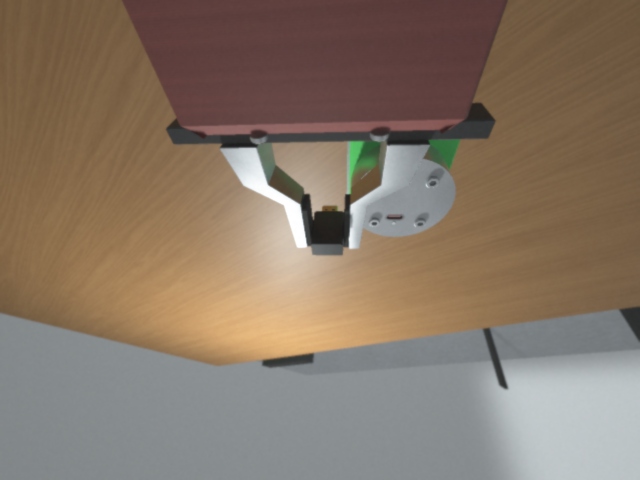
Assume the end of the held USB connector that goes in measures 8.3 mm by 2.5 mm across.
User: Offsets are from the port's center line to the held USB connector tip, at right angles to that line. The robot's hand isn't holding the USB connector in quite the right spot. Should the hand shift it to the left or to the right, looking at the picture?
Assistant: It should shift it to the right.
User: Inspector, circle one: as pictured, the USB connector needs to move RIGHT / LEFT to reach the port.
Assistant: Right
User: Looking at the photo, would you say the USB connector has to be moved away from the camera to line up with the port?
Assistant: Yes
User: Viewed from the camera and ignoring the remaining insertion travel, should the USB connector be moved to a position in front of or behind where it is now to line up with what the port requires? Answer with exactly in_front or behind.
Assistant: behind
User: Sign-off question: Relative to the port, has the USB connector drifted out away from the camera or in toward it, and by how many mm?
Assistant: In toward the camera, 16.9 mm
